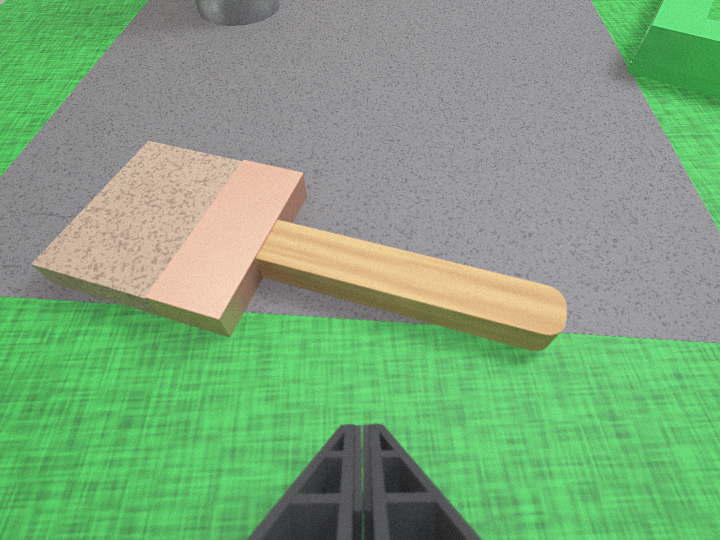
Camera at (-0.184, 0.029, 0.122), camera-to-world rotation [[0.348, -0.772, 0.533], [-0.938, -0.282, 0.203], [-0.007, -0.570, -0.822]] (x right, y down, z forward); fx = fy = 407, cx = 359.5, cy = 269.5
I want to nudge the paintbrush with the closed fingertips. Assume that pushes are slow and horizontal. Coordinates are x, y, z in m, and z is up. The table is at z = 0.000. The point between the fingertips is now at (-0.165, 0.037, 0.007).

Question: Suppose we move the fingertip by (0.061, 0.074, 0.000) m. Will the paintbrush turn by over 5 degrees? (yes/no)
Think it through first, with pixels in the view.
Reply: The push goes from (362, 454) to (235, 217).
In the view, it goes mostly up.
The center of mass is at (250, 243).
The push's line passes through the center of mass.
Pushing up, through the center of mass, slides it with almost no turn.
Answer: no

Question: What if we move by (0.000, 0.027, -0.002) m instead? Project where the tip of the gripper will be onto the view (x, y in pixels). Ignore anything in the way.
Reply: (272, 420)

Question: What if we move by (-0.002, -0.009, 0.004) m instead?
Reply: (394, 473)

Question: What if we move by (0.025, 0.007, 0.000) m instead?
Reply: (368, 361)

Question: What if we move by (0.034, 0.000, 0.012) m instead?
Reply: (403, 325)
